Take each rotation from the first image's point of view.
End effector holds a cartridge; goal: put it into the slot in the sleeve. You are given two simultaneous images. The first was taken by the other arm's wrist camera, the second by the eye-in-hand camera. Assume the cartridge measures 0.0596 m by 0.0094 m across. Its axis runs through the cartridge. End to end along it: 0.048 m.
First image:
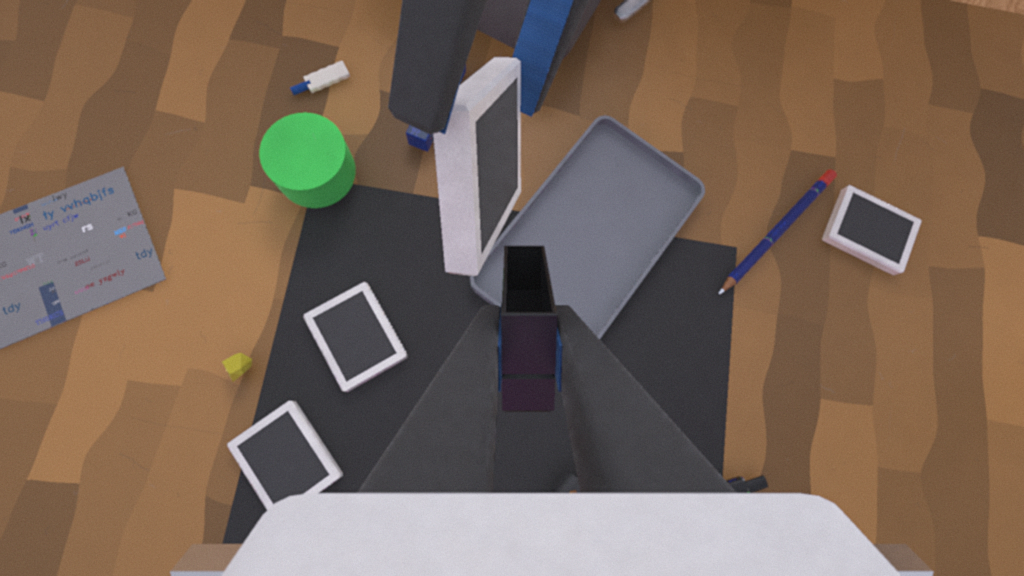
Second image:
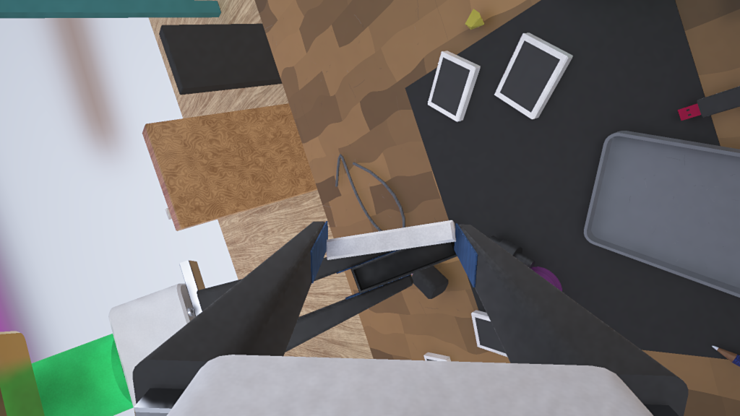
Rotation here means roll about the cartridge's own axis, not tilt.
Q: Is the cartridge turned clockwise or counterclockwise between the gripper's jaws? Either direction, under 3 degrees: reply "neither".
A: counterclockwise
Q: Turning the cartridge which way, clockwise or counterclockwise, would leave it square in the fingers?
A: clockwise
